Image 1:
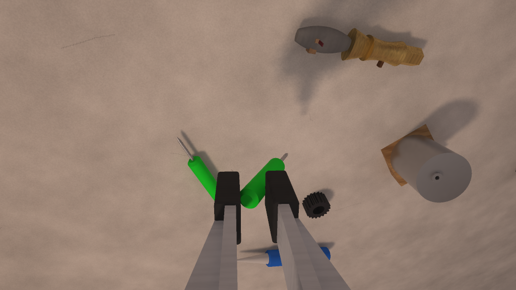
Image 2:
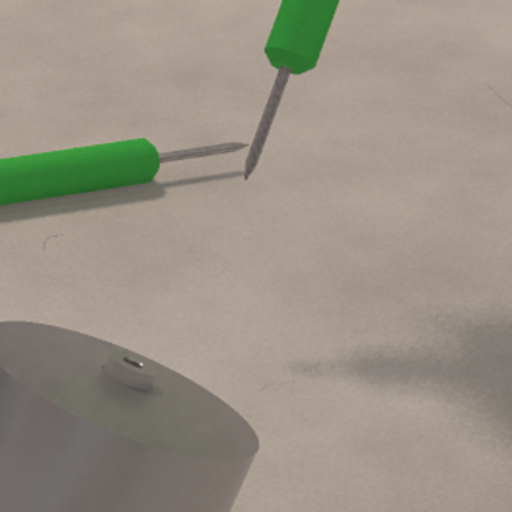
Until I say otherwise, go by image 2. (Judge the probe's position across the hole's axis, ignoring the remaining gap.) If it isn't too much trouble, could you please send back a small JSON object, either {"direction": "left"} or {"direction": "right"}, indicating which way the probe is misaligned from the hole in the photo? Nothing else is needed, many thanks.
{"direction": "right"}
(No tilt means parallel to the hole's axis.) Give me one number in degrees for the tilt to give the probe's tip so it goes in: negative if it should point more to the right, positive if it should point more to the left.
+3°
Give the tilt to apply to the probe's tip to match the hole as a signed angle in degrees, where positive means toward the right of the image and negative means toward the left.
-3°
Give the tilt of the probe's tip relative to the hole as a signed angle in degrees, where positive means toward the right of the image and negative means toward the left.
+3°
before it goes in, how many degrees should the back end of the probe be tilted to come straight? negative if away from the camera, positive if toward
+20°
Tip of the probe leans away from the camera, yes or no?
No
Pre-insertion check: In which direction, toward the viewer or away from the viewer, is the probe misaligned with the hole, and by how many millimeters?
Away from the viewer, 110 mm
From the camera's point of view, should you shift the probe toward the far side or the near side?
The near side
